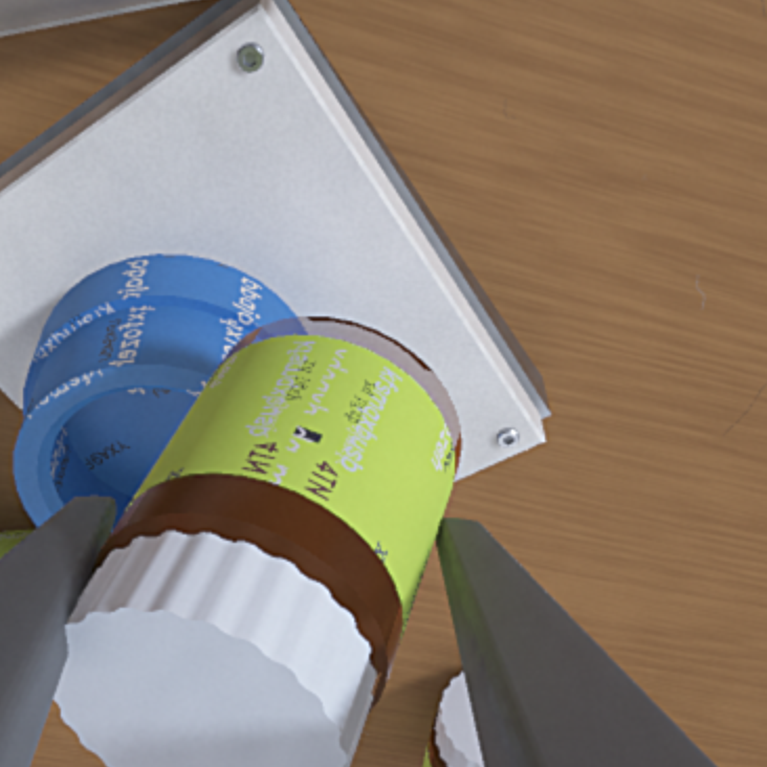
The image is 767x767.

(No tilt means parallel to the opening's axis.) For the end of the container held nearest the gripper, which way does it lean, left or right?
left

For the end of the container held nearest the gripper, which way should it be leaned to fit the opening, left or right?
right

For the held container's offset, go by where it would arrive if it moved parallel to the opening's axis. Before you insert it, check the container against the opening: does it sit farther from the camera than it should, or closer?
Closer

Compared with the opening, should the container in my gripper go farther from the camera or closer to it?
It should go farther from the camera.

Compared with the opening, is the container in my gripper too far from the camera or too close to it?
It's too close to the camera.

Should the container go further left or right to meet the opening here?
left

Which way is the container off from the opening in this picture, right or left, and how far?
Right, 27 mm
